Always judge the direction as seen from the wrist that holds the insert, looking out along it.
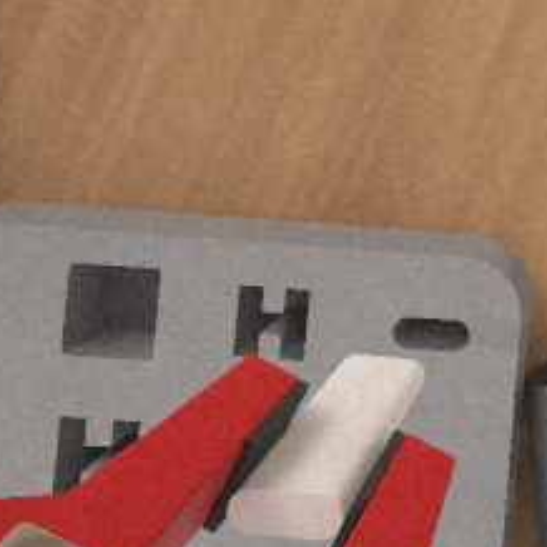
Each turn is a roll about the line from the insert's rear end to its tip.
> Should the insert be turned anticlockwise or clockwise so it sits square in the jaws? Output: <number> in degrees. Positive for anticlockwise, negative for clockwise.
-22
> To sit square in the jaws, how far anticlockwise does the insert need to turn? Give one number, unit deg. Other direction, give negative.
-22
